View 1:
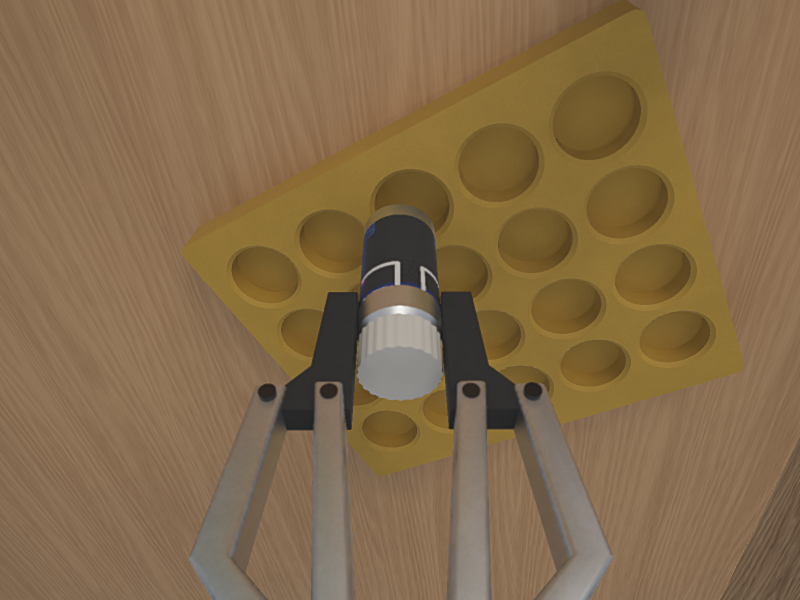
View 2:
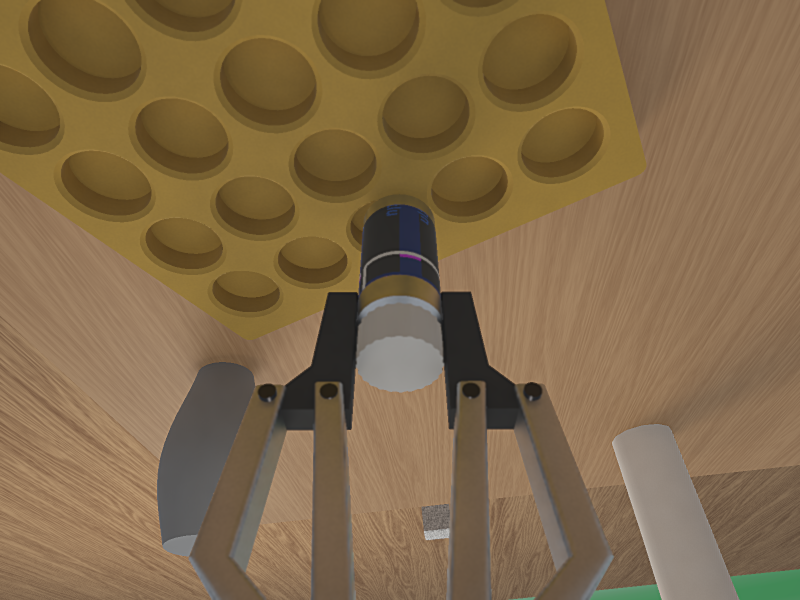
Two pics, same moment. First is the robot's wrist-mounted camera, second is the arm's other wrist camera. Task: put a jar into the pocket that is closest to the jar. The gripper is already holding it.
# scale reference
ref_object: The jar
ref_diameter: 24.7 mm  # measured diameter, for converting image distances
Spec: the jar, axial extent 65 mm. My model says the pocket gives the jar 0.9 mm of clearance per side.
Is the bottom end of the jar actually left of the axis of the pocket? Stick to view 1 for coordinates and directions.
yes

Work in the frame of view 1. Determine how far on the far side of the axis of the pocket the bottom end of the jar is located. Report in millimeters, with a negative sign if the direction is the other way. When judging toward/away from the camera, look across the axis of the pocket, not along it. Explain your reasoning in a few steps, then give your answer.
View 1: leading end at [399, 230], pocket at [411, 208]
View 2: leading end at [399, 221], pocket at [387, 229]
Let g be the gap along the axis, d the offset away from view 1's camera, and s the offset to the right in view 1
s ≈ -3.3 mm
In view 1 it looks 7.9 mm out along the axis: 0.46 g + 0.89 d + 0.02 s = 7.9
In view 2 it looks -2.5 mm out along the axis: 0.7 g - 0.7 d - 0.12 s = -2.5
Solving: g = 3.2 mm, d = 7.3 mm
Final answer: 7.3

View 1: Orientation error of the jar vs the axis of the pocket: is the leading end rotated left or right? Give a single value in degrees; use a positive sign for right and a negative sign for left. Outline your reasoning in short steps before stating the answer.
Leading end at [399, 230]
50 mm back along its center line: [399, 334]
If it were straight, that would be at [386, 317]
The difference has a component of 15.6 px right
At about 3.5 px/mm, that's 15.6 / 3.5 = 4.5 mm
Its back end leans asin(4.5 / 50) = 5° that way, so its leading end points left
Final answer: -5

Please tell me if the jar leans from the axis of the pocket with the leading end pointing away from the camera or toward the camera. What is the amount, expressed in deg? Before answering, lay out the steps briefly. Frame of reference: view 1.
Leading end at [399, 230]
50 mm back along its center line: [399, 334]
If it were straight, that would be at [386, 317]
The difference has a component of 16.8 px away from the camera
At about 2.72 px/mm, that's 16.8 / 2.72 = 6.2 mm
Its back end leans asin(6.2 / 50) = 7° that way, so its leading end points toward the camera
Final answer: 7° toward
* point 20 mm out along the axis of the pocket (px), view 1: [408, 237]
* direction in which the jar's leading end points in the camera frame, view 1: [0.00, -0.70, 0.71]
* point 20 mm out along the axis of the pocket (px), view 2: [390, 271]
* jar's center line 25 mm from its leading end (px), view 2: [399, 268]
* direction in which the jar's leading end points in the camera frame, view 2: [0.00, -0.70, 0.71]
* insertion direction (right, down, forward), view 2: [-0.08, -0.79, 0.61]
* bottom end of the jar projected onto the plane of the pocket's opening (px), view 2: [398, 215]
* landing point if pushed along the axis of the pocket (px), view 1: [399, 225]

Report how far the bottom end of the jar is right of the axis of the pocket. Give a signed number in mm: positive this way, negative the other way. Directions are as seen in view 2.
4.5
